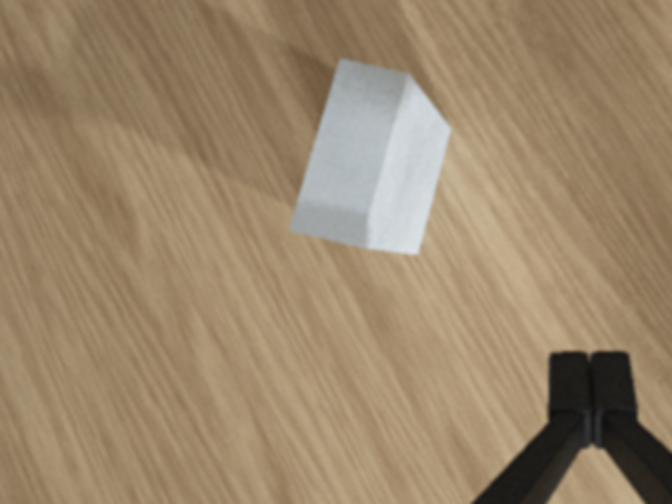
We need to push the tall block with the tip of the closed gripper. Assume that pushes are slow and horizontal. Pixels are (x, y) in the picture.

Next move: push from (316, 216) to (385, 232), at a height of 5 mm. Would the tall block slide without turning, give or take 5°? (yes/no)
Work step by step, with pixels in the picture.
In the picture, it goes mostly right.
The center of mass is at (384, 170). Projected to the push's height, it's at (406, 183).
The push's line passes below the center of mass.
Pushing right, below the center of mass, turns it counterclockwise.
Answer: no
